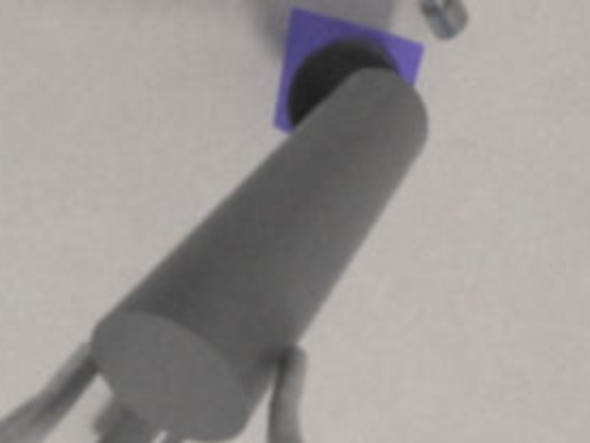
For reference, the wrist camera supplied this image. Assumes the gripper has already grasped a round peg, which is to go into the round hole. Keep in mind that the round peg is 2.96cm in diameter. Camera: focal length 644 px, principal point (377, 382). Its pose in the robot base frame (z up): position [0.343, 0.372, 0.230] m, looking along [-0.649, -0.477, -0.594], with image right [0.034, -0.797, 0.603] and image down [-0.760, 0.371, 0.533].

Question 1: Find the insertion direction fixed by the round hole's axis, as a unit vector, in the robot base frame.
[-0.17, -0.62, -0.76]

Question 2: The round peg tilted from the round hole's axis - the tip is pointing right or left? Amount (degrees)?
right, 17°

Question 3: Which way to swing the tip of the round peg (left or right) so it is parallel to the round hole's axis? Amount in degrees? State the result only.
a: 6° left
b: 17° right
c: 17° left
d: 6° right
c

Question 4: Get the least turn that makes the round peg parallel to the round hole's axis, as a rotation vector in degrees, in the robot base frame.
[16, 9, -11]

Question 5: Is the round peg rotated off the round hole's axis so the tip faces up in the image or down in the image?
up

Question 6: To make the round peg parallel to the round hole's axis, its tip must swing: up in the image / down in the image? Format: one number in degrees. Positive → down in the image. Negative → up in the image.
13

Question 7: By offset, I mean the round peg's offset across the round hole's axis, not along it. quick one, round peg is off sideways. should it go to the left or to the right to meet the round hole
to the left

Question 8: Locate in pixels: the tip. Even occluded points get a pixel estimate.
(379, 122)

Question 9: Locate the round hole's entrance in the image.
(345, 110)

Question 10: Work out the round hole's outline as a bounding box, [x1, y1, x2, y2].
[290, 49, 399, 166]

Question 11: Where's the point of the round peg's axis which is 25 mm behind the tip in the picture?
(349, 159)

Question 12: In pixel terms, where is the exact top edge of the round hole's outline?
(343, 48)

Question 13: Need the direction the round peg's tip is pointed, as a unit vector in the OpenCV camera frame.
[0.31, -0.66, 0.68]

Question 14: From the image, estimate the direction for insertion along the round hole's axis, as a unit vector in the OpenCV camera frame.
[0.03, -0.51, 0.86]

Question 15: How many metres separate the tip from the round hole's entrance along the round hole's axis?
Can't tell exactly from nearly end-on: probably 0.0090 to 0.0310 m. A side view would help.

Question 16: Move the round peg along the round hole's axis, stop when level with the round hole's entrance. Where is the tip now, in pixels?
(380, 115)

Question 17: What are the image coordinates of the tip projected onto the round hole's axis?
(341, 117)
